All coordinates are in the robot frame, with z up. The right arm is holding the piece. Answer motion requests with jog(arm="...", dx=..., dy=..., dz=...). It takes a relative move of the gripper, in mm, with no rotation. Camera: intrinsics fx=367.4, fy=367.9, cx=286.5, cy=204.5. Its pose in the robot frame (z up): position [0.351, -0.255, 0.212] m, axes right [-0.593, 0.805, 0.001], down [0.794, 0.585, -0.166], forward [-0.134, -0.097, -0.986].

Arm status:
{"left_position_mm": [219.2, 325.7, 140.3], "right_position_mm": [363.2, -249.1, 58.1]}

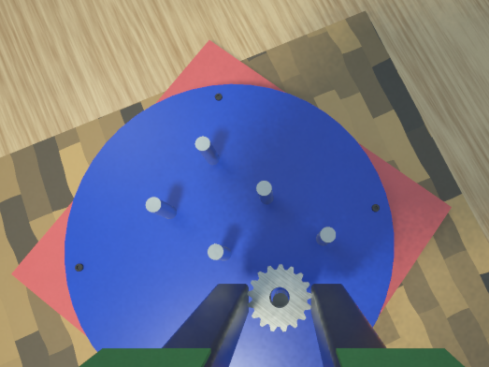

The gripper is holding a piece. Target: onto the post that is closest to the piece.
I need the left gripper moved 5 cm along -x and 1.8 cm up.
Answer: jog(arm="left", dx=-50.0, dy=0.0, dz=18.0)
